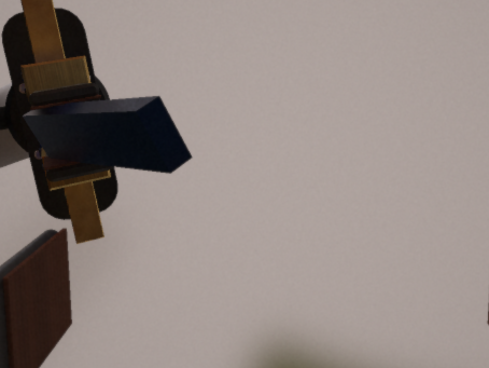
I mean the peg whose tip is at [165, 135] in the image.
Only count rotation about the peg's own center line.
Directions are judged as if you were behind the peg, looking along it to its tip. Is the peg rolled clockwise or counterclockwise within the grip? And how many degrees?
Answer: 19° clockwise
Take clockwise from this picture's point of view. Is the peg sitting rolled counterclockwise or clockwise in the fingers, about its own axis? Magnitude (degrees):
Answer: 19° counterclockwise
